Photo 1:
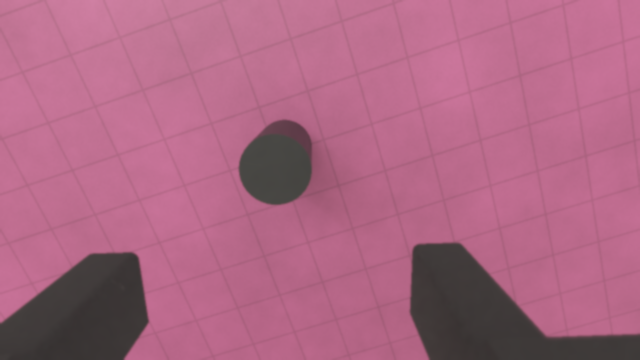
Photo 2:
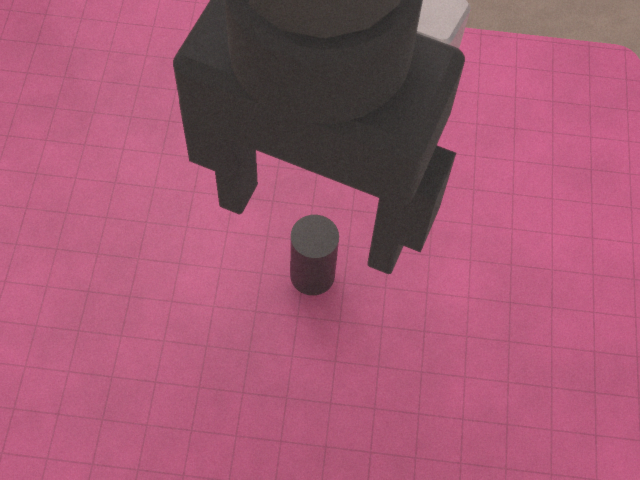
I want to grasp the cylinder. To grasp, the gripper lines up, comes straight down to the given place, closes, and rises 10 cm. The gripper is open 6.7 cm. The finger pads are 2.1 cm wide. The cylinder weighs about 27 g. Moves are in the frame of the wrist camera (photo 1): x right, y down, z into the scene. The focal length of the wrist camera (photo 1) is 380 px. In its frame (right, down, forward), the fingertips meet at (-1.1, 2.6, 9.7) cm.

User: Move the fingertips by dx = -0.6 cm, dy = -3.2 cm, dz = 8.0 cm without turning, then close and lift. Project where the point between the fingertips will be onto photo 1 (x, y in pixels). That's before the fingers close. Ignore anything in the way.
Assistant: (284, 167)

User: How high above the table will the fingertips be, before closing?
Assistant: 1.5 cm

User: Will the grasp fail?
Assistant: No

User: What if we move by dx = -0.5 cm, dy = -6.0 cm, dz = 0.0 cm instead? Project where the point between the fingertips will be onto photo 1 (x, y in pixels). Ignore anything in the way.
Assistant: (257, 48)
